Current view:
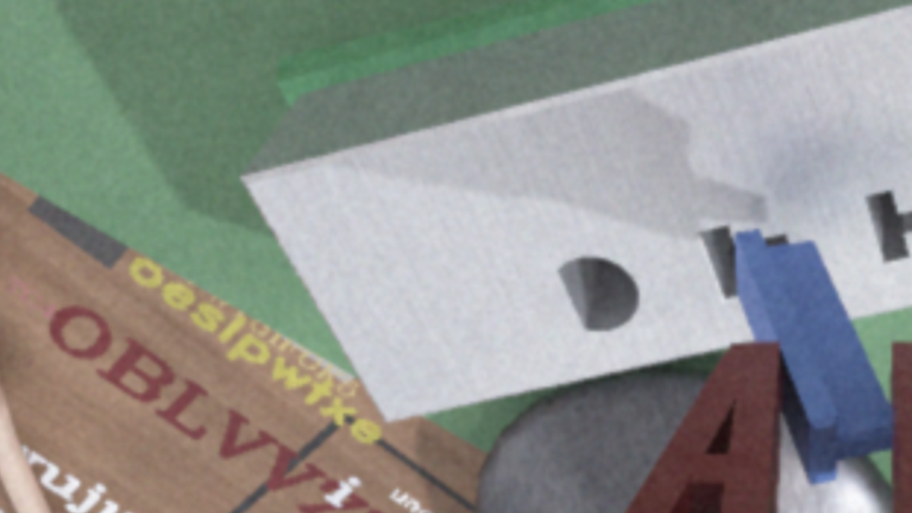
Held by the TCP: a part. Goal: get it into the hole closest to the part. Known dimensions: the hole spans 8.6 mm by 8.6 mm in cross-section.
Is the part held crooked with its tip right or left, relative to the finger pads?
Left
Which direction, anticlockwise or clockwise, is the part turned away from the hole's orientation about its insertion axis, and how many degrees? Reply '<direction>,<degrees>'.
clockwise,14.9
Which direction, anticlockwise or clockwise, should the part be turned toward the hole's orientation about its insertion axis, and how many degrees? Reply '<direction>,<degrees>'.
anticlockwise,14.9
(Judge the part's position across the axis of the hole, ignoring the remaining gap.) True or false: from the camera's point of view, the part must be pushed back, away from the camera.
True
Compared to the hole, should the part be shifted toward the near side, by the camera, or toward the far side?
Toward the far side, 4.1 mm.
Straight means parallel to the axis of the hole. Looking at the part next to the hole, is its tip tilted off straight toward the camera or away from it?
Its tip is tilted off toward the camera.
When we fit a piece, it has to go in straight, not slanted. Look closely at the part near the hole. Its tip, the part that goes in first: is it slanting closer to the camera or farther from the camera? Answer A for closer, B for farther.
A
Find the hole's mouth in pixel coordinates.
(751,258)
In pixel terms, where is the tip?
(773,254)
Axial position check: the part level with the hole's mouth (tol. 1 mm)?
No
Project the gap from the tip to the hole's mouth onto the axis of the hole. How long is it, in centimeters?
0.55 cm
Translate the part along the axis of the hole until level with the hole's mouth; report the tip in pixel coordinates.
(775,226)
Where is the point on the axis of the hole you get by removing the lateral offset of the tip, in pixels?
(748,287)
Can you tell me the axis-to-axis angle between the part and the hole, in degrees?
18.0°
